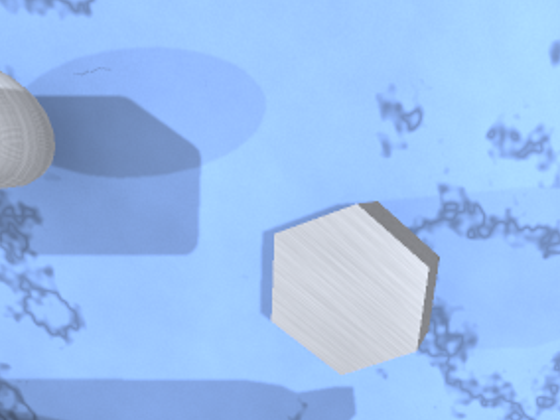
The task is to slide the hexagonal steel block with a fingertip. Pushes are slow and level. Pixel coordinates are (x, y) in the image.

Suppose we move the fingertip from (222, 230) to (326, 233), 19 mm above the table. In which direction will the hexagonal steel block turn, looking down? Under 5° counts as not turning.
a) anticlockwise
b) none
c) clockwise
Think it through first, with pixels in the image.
In the image, it goes mostly right.
The center of mass is at (359, 287).
The push's line passes above the center of mass.
Pushing right, above the center of mass, turns it clockwise.
Answer: c
